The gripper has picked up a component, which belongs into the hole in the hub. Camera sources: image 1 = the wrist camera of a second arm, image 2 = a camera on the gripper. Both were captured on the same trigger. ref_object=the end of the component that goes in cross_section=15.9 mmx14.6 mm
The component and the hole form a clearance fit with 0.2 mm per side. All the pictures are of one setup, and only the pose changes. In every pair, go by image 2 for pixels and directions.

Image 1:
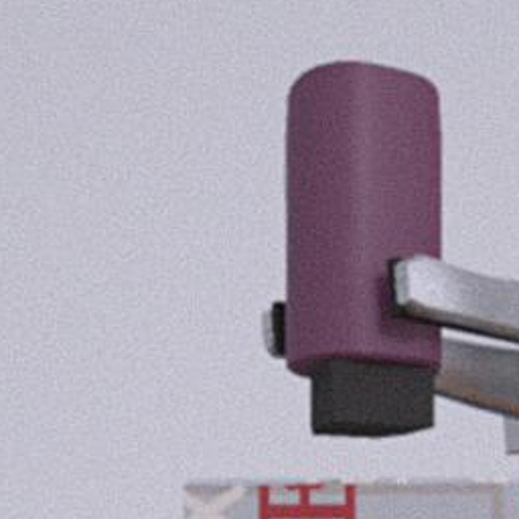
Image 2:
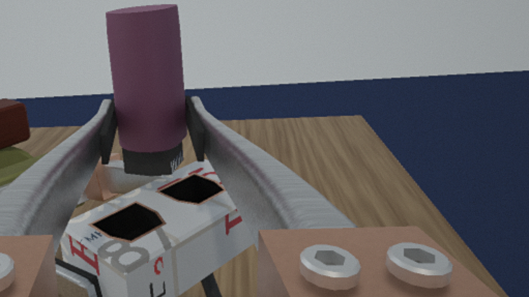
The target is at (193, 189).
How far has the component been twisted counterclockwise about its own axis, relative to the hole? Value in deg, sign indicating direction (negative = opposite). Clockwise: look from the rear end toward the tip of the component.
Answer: +25
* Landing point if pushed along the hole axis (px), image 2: (158, 186)

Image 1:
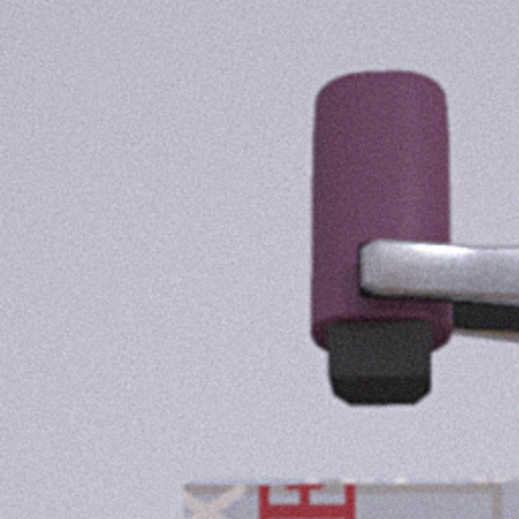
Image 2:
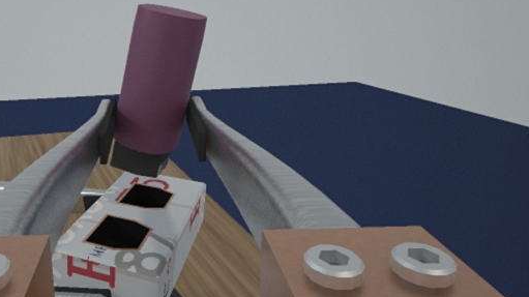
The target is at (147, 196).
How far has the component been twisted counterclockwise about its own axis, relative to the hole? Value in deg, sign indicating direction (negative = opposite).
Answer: -1
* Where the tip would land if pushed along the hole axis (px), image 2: (138, 206)
